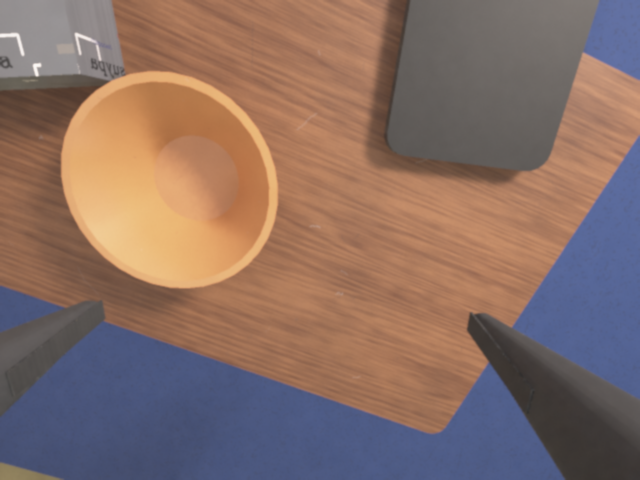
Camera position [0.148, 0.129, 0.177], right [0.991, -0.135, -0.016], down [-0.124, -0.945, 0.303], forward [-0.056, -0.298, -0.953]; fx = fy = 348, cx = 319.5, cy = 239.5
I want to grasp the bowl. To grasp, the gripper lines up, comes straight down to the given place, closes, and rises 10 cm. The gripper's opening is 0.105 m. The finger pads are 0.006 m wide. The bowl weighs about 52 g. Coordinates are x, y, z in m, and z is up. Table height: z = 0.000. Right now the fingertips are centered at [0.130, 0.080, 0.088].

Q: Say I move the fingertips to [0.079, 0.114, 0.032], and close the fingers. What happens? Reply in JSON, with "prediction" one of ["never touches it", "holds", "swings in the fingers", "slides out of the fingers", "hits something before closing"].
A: {"prediction": "holds"}

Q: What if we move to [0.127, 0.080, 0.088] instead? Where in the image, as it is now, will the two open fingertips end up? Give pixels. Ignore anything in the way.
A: [94, 310] and [457, 322]

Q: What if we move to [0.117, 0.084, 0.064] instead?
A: [105, 268] and [402, 277]

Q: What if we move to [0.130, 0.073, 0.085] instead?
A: [117, 325] and [464, 336]
